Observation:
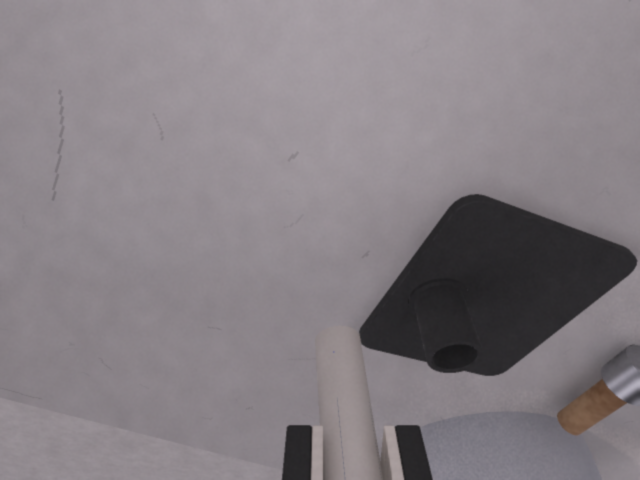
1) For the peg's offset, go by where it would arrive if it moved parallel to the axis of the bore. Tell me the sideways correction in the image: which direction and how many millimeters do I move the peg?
Right, 34.3 mm
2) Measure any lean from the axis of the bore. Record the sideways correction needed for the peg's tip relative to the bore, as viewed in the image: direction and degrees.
Right, 4°
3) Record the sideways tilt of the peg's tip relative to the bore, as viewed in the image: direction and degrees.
Left, 4°
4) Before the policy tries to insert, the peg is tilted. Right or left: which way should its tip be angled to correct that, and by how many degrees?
Right, 4 degrees
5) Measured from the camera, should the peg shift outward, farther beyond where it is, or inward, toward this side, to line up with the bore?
Outward
